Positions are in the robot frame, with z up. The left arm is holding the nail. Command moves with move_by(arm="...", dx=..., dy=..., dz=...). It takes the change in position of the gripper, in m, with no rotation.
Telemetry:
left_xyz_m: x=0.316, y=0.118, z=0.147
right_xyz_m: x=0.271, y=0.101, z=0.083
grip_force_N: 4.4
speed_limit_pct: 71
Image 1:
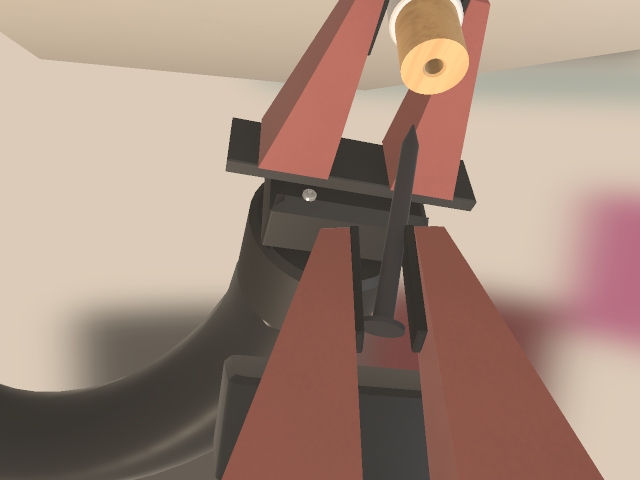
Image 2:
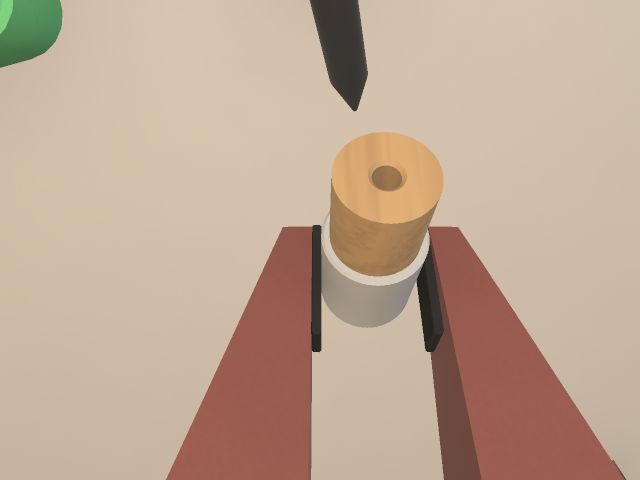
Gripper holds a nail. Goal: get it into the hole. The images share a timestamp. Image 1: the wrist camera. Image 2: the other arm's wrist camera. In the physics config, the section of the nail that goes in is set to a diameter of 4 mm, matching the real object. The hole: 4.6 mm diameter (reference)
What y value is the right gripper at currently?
0.101
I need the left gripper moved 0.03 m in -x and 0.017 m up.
move_by(arm="left", dx=-0.030, dy=0.000, dz=0.017)
